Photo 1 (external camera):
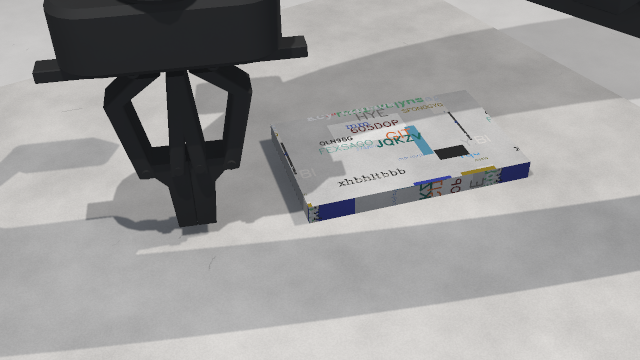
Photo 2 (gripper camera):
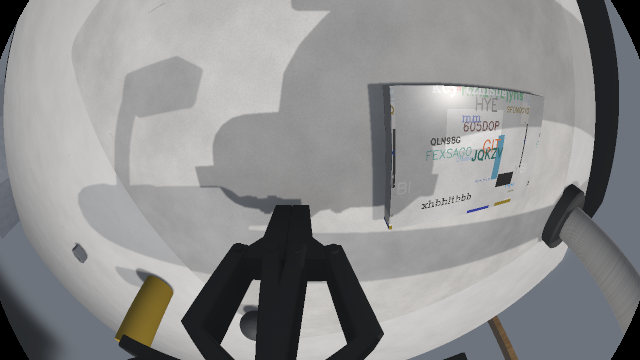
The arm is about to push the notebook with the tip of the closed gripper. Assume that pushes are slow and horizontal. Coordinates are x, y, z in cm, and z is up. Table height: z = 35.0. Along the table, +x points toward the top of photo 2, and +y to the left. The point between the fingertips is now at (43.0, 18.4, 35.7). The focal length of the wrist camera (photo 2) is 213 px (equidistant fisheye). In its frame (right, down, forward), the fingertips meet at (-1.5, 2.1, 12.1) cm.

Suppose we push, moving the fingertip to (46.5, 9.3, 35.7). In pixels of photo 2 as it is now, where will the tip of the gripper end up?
(451, 161)

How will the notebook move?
It slides along with almost no turn.

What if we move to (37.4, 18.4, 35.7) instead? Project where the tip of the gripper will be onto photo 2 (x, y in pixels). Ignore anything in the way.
(299, 276)

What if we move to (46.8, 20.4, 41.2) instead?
(203, 225)

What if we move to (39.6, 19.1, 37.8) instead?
(283, 281)

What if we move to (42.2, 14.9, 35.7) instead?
(353, 226)

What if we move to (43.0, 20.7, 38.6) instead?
(243, 250)
